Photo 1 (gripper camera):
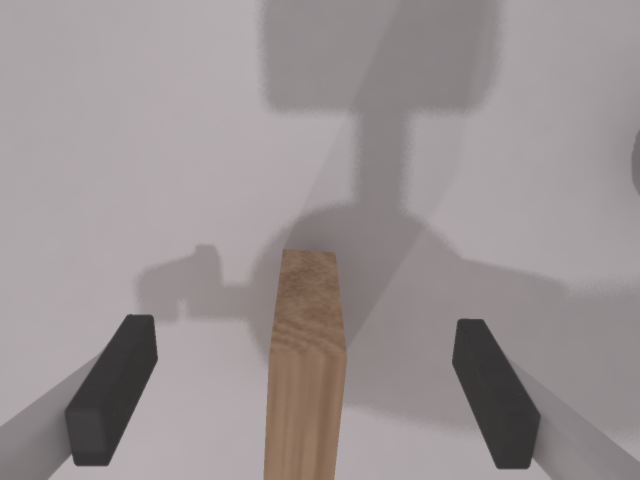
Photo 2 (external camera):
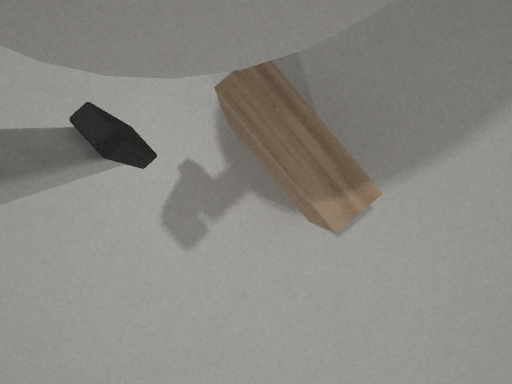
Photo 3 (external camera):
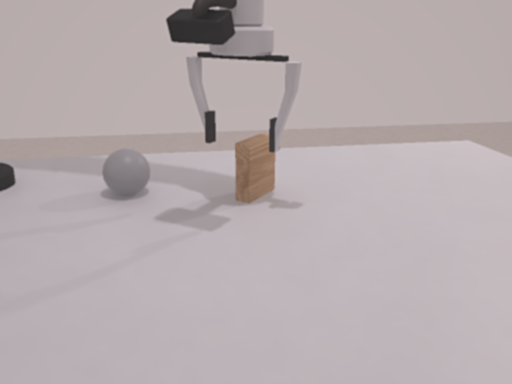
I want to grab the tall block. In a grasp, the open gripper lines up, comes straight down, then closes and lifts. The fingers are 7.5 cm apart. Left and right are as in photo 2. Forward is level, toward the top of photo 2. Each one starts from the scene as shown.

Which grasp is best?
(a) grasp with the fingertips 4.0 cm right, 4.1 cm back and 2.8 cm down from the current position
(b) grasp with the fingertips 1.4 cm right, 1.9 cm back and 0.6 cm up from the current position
(a)

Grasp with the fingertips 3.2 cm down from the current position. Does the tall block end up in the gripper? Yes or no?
Yes

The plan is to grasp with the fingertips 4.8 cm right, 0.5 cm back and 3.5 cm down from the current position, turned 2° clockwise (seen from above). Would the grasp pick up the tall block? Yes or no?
No

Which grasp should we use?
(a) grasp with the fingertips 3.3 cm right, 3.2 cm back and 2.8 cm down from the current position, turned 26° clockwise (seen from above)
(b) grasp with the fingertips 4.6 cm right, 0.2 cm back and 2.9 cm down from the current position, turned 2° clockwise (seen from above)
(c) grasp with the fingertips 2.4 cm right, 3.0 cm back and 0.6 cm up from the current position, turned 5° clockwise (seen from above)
(a)
